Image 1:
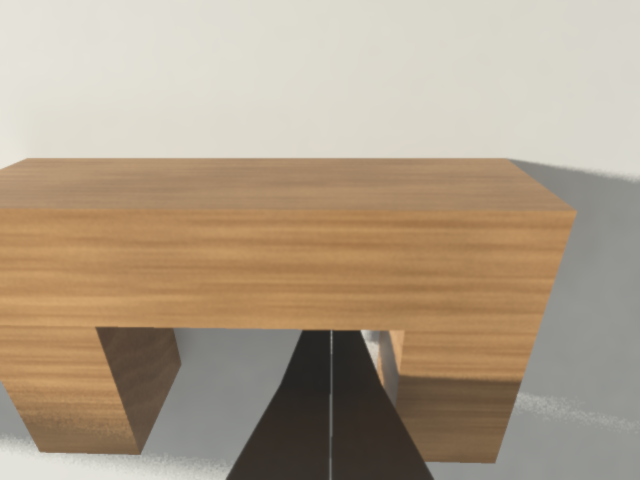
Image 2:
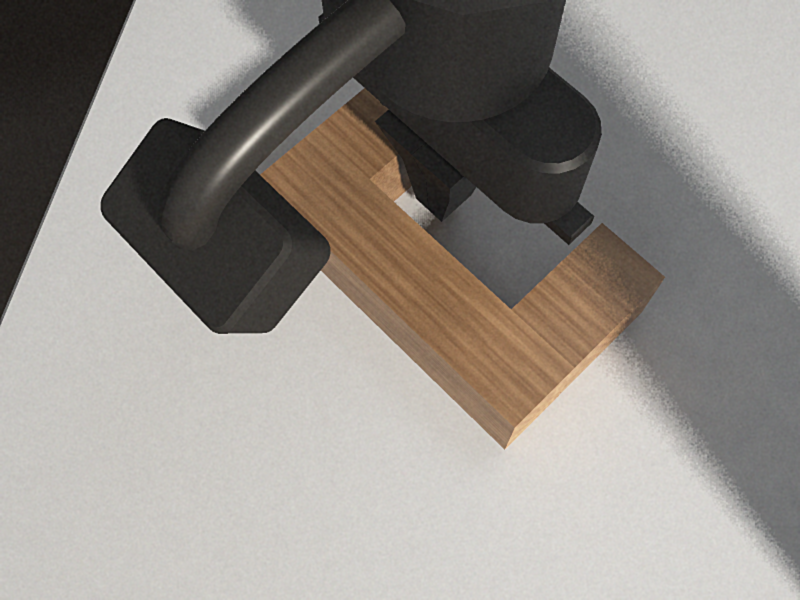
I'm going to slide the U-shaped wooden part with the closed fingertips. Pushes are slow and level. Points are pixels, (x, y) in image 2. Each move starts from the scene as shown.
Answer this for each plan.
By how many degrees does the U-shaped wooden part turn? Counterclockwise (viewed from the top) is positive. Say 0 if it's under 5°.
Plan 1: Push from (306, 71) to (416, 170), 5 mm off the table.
-6
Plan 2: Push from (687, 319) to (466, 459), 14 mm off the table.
-9
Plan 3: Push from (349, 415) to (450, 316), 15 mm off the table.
10
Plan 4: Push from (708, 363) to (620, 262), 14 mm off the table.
11
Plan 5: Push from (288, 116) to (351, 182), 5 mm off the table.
0
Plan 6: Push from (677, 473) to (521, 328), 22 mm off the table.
0
